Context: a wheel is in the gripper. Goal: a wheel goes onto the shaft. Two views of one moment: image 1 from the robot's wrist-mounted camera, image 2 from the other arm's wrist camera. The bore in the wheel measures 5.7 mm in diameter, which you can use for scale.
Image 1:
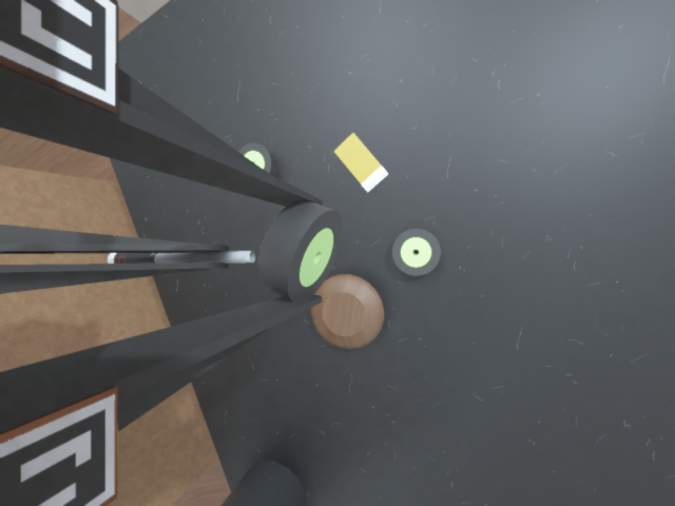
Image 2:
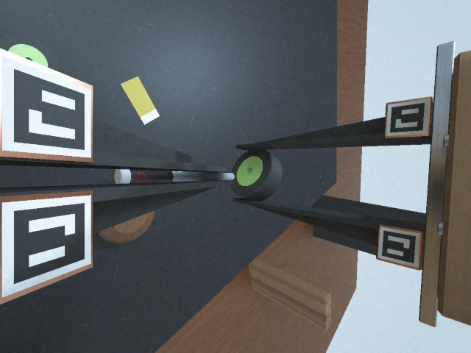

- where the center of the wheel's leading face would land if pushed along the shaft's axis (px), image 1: (250, 246)
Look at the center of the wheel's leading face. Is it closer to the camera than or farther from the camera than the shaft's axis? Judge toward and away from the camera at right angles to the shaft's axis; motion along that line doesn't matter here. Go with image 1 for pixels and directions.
closer
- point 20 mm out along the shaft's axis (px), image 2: (248, 176)
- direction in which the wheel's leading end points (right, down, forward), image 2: [-0.66, -0.40, -0.64]
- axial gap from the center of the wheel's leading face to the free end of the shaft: 18.3 mm
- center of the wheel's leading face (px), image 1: (288, 245)
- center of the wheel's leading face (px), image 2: (249, 170)
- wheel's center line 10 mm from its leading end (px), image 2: (256, 175)
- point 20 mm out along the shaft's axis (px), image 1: (294, 255)
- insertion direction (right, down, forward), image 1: [-0.97, 0.03, 0.26]
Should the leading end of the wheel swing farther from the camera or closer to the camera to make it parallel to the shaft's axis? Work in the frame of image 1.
closer
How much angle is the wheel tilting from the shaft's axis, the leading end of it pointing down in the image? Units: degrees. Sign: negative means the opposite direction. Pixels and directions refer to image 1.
-22.9
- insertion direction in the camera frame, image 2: [-0.65, 0.00, -0.76]
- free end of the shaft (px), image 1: (252, 256)
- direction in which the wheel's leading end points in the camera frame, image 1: [-0.87, -0.37, 0.34]
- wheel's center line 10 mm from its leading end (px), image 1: (308, 253)
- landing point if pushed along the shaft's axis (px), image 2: (233, 170)
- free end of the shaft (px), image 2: (231, 176)
